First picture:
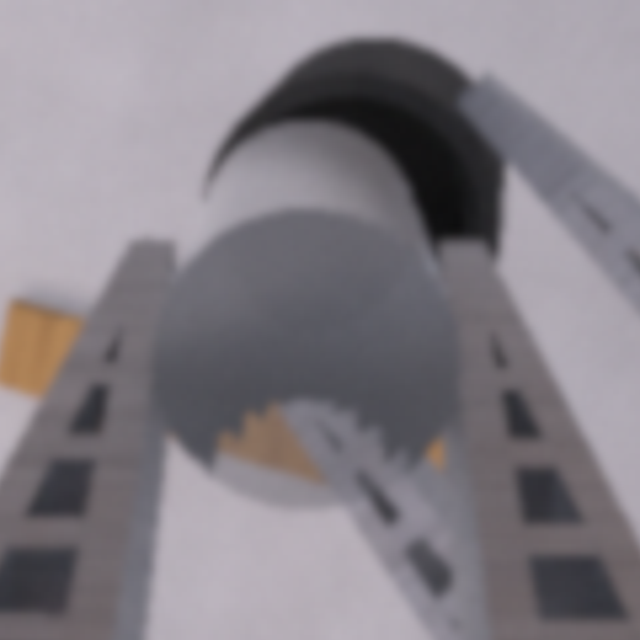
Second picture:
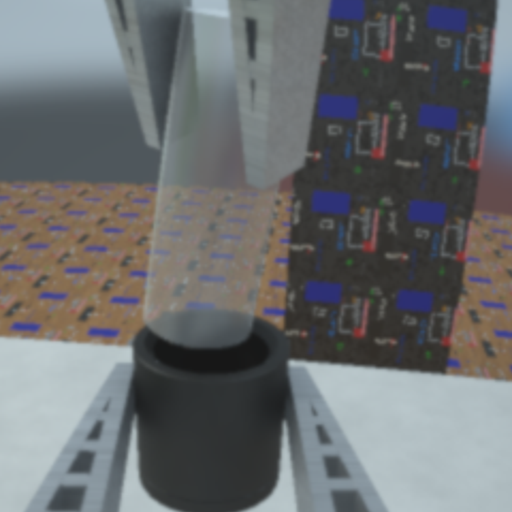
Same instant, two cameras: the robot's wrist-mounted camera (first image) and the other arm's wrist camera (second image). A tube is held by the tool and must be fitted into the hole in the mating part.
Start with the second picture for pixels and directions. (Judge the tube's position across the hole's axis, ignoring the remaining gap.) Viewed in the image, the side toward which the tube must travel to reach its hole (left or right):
Right
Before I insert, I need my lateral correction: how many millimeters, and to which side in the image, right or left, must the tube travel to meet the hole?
3.5 mm, right
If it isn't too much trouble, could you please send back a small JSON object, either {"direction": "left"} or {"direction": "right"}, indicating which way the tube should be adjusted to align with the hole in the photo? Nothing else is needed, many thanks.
{"direction": "right"}
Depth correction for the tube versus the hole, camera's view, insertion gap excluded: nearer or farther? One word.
nearer
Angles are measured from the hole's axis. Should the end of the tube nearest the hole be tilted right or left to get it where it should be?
right
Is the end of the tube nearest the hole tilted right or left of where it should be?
left
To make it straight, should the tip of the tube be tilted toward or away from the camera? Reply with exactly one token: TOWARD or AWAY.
TOWARD
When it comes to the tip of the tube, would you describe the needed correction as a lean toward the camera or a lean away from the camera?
Toward
